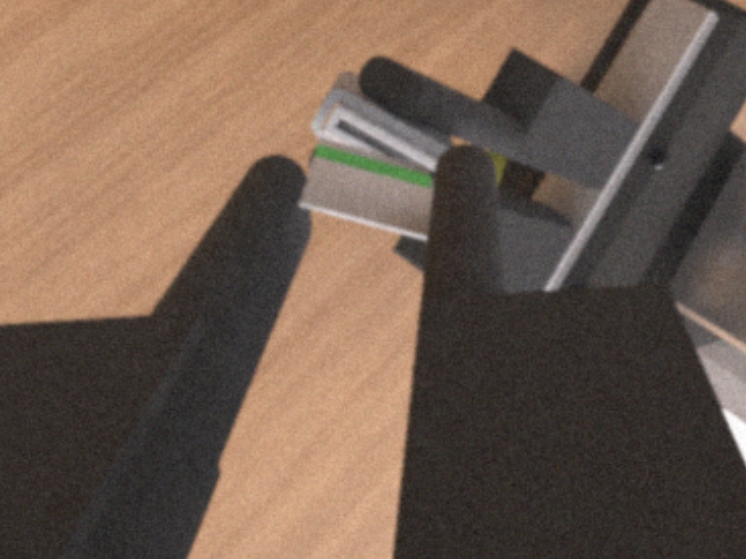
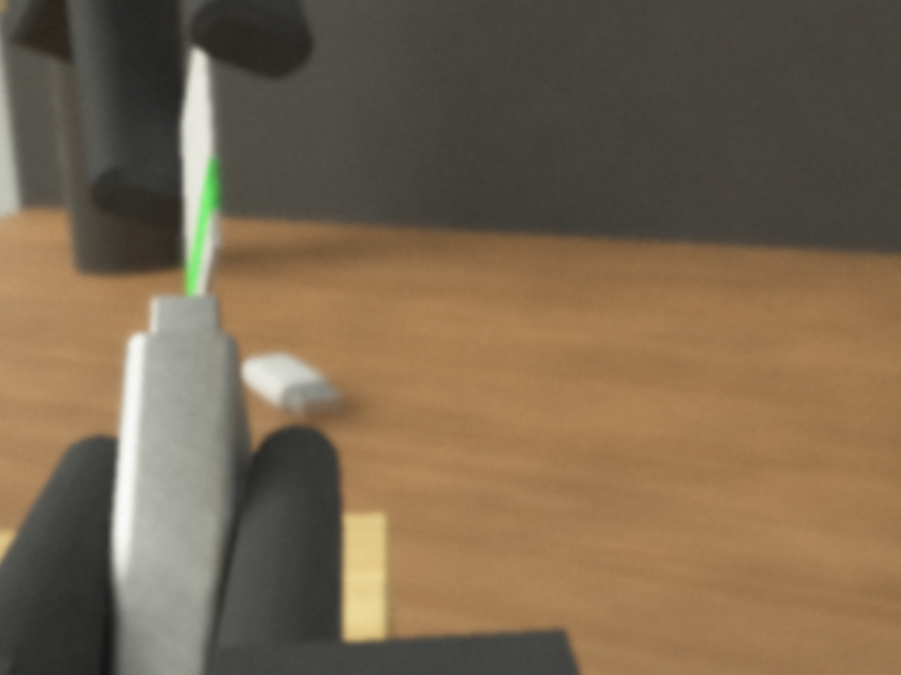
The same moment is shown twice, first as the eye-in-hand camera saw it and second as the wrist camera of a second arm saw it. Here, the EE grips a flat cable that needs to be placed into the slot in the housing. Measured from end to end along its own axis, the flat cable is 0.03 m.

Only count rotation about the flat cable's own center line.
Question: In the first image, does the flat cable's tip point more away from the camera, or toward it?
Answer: Away
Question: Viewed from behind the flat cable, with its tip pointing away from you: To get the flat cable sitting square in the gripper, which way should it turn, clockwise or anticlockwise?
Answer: Anticlockwise
